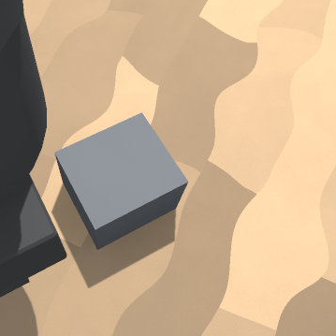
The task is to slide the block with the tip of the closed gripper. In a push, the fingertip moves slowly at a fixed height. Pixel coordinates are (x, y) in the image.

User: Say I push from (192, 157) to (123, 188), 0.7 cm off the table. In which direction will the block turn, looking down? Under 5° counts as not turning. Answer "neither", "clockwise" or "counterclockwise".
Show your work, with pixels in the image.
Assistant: In the image, it goes mostly left.
The center of mass is at (119, 182). Projected to the push's height, it's at (118, 190).
The push's line passes through the center of mass.
Pushing left, through the center of mass, slides it with almost no turn.
Answer: neither
